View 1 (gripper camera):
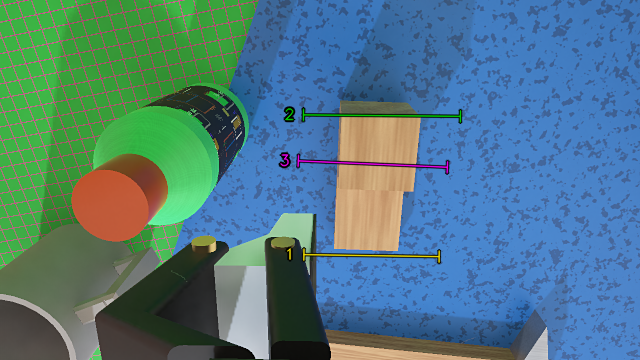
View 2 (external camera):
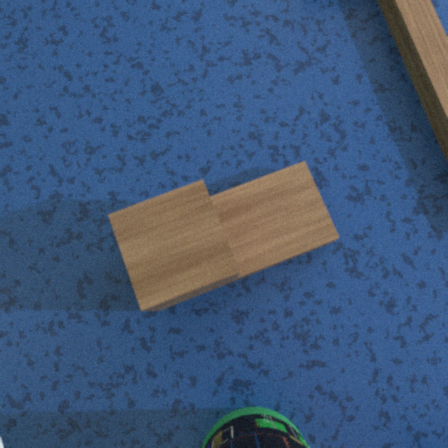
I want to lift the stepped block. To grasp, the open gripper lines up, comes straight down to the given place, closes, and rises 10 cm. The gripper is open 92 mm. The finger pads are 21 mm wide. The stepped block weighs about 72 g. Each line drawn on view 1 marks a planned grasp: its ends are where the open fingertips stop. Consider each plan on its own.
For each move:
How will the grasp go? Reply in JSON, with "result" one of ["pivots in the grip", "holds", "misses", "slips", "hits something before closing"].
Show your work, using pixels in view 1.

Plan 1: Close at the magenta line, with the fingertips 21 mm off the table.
Open fingertips: (298, 160) and (447, 167)
Way in: clear.
The fingers overlap it by 26 mm from their tips.
Width at the pads: 42 mm
Once gripped, the pads press on it head-on.
Weight: about 72 g
Center of mass: (372, 163), 2 mm horizontally from the middle of where it's gripped
The pads can hold that.
Answer: {"result": "holds"}

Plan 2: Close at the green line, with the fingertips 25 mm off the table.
Open fingertips: (303, 114) and (460, 116)
Way in: clear.
The fingers overlap it by 22 mm from their tips.
Width at the pads: 42 mm
Once gripped, the pads press on it head-on.
Weight: about 72 g
Center of mass: (372, 163), 32 mm horizontally from the middle of where it's gripped
The pads can hold that.
Answer: {"result": "holds"}
